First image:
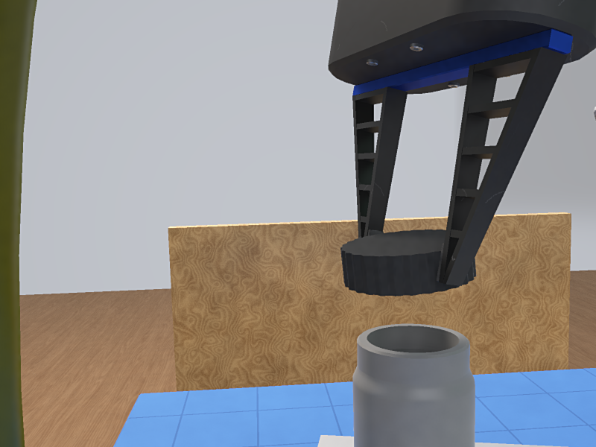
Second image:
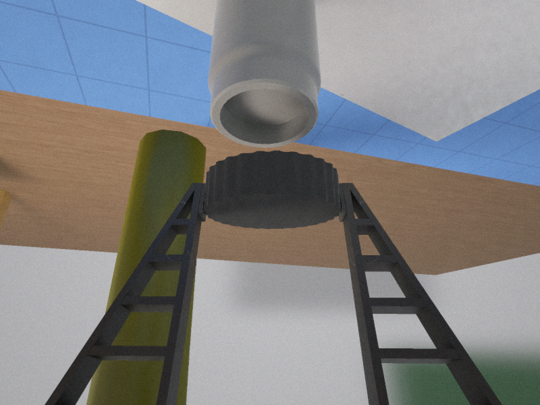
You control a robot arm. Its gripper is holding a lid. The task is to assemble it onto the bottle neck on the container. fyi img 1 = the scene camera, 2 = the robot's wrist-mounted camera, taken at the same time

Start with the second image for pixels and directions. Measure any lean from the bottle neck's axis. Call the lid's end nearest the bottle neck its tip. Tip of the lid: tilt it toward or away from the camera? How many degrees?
Away, 5°

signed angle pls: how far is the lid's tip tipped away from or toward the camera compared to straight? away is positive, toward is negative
-5°

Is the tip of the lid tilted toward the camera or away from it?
toward

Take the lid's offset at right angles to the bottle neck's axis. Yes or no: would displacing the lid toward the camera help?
Yes

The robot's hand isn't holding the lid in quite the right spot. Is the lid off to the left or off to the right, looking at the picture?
It's off to the right.
